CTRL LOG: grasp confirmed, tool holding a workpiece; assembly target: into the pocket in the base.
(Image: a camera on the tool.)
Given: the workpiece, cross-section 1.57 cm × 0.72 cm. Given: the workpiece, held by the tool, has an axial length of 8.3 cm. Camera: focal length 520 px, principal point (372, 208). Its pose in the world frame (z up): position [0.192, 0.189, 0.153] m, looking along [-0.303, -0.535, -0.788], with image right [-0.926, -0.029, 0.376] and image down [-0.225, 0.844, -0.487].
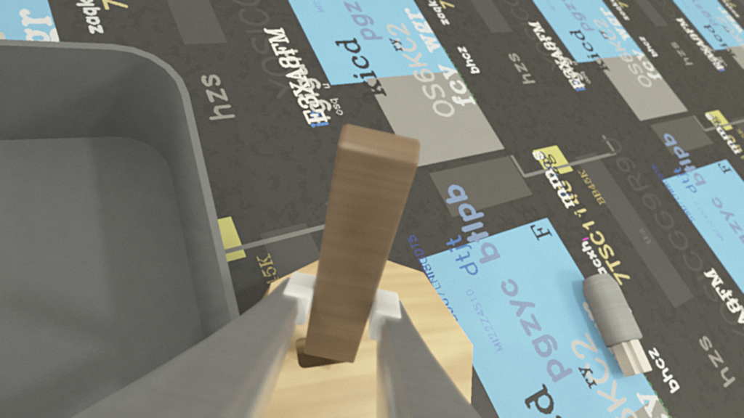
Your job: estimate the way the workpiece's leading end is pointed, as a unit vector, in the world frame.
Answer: [-0.21, 0.20, -0.96]

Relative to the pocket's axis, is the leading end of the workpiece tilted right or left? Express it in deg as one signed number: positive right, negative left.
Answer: 12

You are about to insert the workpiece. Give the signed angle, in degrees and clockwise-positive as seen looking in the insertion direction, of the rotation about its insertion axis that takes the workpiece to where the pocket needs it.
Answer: -24°

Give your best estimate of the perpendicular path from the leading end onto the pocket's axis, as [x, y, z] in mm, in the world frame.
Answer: [0.4, -1.2, 0.0]

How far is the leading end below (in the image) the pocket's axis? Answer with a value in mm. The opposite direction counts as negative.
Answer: 1.2

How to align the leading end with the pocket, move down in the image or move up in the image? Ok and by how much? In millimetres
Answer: 1.2 mm up

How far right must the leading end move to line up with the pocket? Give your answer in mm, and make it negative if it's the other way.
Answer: -0.3

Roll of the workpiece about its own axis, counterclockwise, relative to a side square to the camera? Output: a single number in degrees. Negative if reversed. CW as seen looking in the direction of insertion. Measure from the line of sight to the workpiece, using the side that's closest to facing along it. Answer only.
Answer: 2

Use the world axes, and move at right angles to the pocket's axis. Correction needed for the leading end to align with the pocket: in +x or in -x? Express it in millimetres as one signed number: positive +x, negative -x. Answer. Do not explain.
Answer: 0.4

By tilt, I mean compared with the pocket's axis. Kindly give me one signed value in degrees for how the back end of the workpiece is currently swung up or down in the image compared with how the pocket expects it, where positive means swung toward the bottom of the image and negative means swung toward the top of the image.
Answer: -12°

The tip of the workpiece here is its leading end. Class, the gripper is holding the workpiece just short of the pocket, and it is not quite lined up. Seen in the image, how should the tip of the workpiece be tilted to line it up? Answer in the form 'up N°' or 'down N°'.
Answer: up 12°

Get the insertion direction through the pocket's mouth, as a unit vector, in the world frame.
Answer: [0.00, 0.00, -1.00]

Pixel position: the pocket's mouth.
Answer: (324, 350)

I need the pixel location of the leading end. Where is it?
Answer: (330, 349)

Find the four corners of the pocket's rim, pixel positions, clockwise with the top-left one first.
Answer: (294, 338), (347, 332), (353, 361), (299, 369)

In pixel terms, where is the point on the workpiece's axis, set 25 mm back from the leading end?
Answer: (341, 304)

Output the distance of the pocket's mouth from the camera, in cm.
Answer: 17.0 cm

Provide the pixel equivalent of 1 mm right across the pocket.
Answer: 3.1

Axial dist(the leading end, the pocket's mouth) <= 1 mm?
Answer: No

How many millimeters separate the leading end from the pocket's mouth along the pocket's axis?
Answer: 5.6 mm

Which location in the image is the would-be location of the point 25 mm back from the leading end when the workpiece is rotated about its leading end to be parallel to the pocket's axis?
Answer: (359, 323)

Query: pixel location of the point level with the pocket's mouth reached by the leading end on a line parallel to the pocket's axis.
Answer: (324, 354)
